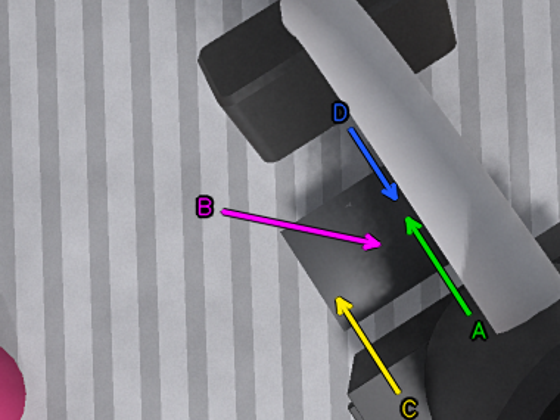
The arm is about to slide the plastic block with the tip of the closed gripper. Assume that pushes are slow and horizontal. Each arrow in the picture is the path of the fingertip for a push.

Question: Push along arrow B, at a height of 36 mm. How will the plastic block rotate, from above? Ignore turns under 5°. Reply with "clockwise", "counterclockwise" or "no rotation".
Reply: counterclockwise
